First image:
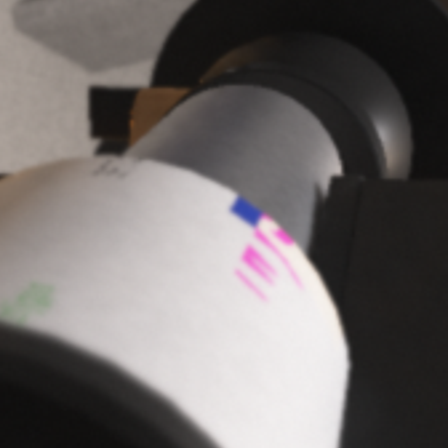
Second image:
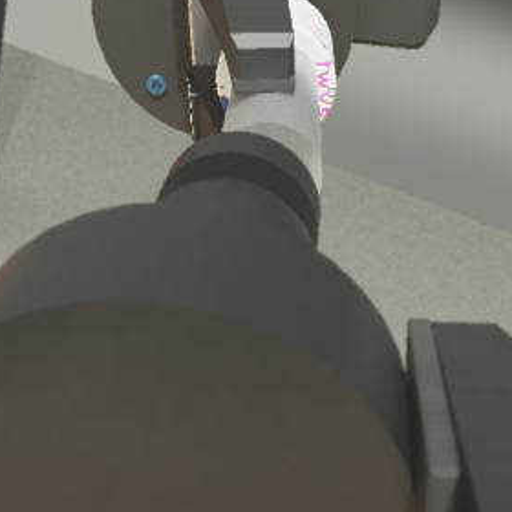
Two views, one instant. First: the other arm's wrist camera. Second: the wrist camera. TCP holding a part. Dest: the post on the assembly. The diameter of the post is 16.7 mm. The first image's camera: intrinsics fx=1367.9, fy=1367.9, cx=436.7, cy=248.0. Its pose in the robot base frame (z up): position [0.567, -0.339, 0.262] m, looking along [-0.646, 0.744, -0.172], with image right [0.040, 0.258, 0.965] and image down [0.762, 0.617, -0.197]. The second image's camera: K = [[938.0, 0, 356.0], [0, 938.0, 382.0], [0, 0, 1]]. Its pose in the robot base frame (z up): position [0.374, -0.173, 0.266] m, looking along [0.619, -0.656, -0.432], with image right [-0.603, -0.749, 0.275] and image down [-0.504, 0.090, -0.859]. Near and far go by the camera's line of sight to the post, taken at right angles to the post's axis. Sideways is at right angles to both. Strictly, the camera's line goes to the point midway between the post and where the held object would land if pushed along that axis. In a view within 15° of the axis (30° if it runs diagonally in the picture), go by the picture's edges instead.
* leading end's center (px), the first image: (261, 192)
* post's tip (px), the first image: (243, 184)
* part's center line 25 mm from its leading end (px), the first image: (292, 153)
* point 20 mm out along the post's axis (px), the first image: (271, 140)
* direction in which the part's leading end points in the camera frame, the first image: [-0.01, 0.21, -0.98]
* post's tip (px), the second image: (268, 174)
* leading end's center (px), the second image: (242, 207)
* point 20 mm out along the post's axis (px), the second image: (264, 230)
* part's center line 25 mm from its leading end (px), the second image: (220, 288)
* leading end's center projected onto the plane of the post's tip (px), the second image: (246, 175)
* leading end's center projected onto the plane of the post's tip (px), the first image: (243, 224)

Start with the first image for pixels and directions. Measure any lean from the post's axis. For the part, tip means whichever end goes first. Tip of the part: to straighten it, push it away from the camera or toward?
Away

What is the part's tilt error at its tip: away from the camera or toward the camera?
The tip is off by 2° toward the camera.

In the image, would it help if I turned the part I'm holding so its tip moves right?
Yes

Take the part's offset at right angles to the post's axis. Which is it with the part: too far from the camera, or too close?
Too far from the camera, 3.0 mm.

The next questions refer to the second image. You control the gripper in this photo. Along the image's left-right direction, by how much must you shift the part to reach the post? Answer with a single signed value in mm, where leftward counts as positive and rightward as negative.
-3.4 mm

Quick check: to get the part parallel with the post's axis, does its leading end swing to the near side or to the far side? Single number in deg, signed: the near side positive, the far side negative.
0
